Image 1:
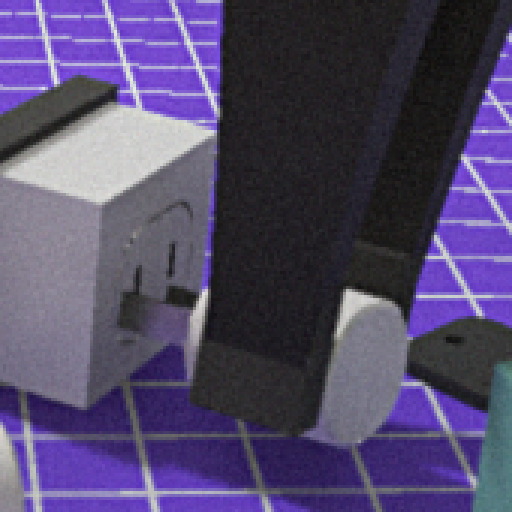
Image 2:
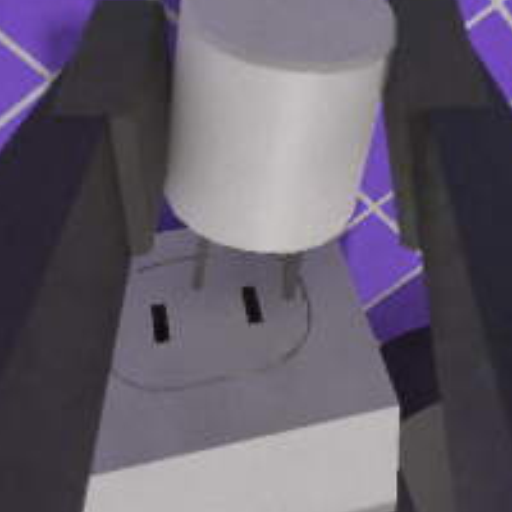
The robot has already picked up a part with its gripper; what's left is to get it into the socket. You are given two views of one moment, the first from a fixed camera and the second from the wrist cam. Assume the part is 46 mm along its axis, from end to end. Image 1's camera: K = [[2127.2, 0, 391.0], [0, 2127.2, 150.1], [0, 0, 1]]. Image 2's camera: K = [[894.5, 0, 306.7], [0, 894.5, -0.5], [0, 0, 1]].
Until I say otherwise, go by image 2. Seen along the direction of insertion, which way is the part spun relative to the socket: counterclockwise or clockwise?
It's spun clockwise.
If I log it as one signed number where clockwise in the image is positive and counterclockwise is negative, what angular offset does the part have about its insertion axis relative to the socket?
13°
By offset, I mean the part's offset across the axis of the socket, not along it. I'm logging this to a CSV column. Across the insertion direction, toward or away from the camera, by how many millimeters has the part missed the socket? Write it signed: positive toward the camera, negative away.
-4.0
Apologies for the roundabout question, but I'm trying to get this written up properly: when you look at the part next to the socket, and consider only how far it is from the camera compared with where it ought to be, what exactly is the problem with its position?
It's too far from the camera
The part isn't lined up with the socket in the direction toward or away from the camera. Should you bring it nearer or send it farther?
Nearer
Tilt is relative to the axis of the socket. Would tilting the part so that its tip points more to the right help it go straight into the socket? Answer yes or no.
yes
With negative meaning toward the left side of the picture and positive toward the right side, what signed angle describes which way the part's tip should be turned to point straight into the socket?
+10°
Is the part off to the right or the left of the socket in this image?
The right
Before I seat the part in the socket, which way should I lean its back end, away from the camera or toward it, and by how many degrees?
Away from the camera, by 4 degrees.
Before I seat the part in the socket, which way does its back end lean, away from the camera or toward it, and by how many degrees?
Toward the camera, by 4 degrees.
